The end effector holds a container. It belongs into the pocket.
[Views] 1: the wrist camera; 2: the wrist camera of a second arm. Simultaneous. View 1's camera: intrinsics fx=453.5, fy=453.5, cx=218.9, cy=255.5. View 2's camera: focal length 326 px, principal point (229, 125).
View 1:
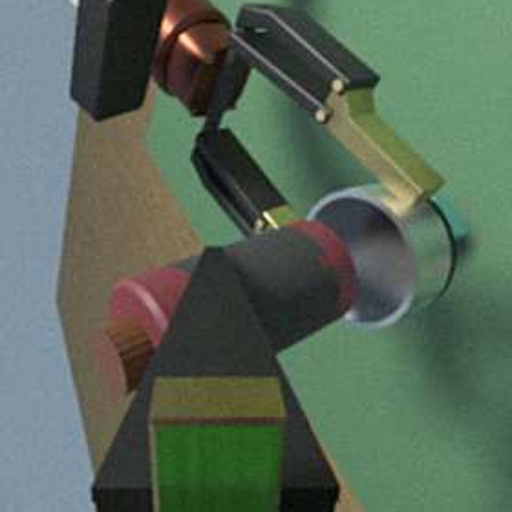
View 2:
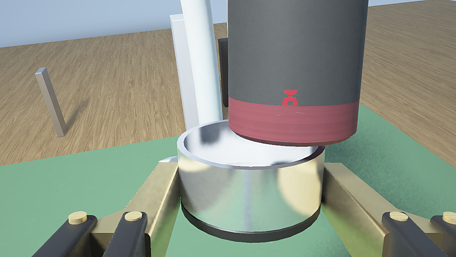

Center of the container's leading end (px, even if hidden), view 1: (314, 270)
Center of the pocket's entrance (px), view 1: (352, 260)
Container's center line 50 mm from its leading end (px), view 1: (234, 306)
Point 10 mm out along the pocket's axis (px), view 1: (337, 266)
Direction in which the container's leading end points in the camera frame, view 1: [0.77, -0.27, 0.57]
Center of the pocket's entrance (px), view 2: (250, 138)
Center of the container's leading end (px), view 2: (290, 129)
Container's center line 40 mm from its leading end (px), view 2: (294, 25)
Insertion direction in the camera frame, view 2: [0.01, 0.95, 0.30]
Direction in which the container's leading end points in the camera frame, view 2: [0.00, 0.97, 0.23]
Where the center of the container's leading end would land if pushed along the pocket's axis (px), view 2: (289, 144)
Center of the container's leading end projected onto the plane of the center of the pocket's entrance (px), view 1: (324, 267)
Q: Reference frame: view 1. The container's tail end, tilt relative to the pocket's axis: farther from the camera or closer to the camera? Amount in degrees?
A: Closer, 1°
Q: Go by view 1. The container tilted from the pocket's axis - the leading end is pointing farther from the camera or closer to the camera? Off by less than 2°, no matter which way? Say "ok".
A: ok
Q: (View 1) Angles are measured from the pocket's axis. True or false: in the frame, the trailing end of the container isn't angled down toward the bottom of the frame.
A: False
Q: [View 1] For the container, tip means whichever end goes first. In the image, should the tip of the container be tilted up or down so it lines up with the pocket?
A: down
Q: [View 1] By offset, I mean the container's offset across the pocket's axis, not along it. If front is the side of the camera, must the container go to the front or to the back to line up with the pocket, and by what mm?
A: To the front, 17 mm.
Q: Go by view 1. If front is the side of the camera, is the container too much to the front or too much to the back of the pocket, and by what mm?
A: Too much to the back, 17 mm.
